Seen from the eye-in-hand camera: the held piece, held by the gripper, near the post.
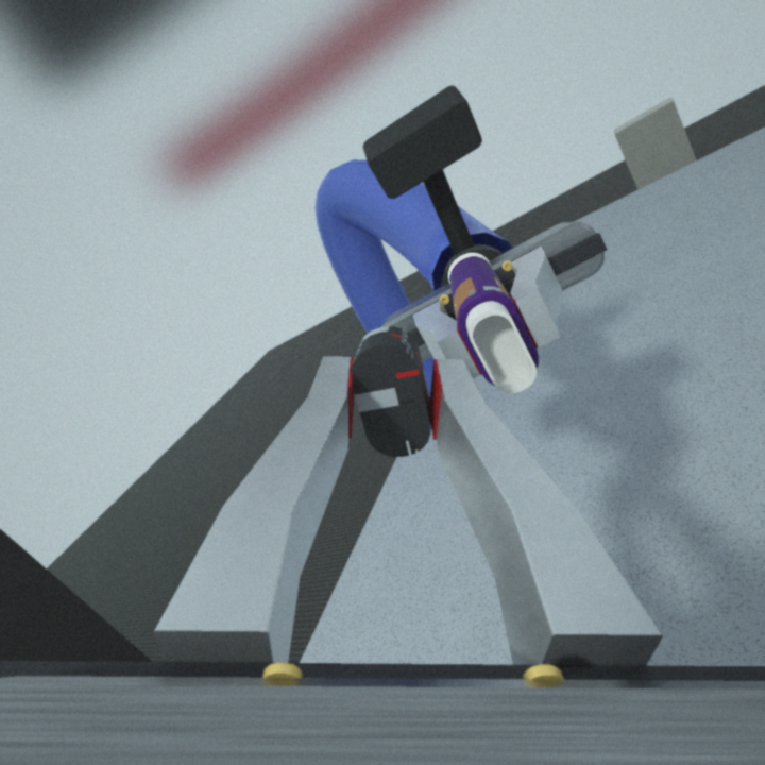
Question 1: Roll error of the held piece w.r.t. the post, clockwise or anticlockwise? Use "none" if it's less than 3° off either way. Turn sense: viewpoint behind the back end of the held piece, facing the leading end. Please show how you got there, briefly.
Across its leading end, its midline runs from (365, 384) to (424, 373)
Matched to the post, that would run from (369, 392) to (421, 366)
So it's rolled about 17° clockwise
Answer: clockwise
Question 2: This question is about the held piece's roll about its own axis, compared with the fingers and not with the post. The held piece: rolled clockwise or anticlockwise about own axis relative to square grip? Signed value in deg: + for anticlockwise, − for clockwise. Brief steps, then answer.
Across its leading end, its midline runs from (365, 384) to (424, 373)
Square in the fingers, that would run from (364, 377) to (425, 381)
So it's rolled about 15° anticlockwise
Answer: 15
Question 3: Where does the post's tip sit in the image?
(502, 352)
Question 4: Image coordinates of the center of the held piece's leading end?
(395, 379)
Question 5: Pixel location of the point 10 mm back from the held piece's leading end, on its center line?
(392, 393)
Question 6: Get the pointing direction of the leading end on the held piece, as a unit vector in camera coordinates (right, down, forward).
[0.08, -0.40, 0.91]
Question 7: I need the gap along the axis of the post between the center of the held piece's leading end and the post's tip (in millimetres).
12.1 mm
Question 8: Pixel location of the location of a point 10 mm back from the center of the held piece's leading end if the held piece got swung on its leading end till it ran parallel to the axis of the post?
(392, 393)
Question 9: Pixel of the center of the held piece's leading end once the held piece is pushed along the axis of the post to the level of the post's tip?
(397, 364)
